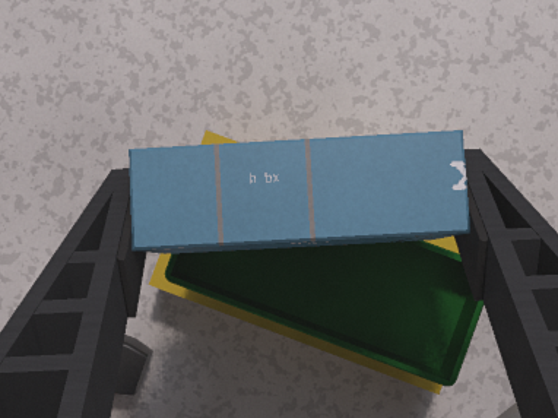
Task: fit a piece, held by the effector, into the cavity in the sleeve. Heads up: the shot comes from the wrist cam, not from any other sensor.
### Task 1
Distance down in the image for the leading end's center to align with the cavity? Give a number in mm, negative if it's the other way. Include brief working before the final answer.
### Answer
Leading end at (295, 206), cavity at (328, 273)
Gap along the axis ≈ 3.9 mm
Pushed straight in, it lands at (295, 206)
Its miss has a component of 67.2 px up in the image
Scale that way ≈ 4.79 px/mm
Offset = 67.2 / 4.79 = 14.0 mm
Final answer: 14.0
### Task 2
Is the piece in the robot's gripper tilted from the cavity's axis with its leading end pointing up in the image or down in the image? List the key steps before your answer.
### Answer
Leading end at (295, 206)
30 mm back along its center line: (296, 194)
If it were straight, that would be at (295, 204)
The difference has a component of 10.1 px up in the image
At about 5.79 px/mm, that's 10.1 / 5.79 = 1.7 mm
Its rear end leans asin(1.7 / 30) = 3° that way, so its leading end points down in the image
Final answer: Down
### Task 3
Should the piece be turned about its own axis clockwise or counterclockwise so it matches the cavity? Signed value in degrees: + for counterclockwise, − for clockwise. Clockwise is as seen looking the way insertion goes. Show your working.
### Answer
Across its leading end, its midline runs from (165, 213) to (427, 199)
Matched to the cavity, that would run from (174, 161) to (420, 252)
So it's rolled about 23° counterclockwise
Final answer: -23
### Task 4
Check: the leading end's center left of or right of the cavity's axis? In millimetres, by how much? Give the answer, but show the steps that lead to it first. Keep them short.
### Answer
Leading end at (295, 206), cavity at (328, 273)
Gap along the axis ≈ 3.9 mm
Pushed straight in, it lands at (295, 206)
Its miss has a component of 32.2 px left
Scale that way ≈ 4.79 px/mm
Offset = 32.2 / 4.79 = 6.7 mm
Final answer: Left, 6.7 mm
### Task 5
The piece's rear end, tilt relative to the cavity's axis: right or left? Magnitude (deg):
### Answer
0°
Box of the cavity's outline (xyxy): [170, 168, 489, 381]
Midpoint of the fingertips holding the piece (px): (295, 187)
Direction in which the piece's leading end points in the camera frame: [0.05, 0.10, 0.99]
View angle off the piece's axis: 4°
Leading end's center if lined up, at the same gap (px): (328, 275)
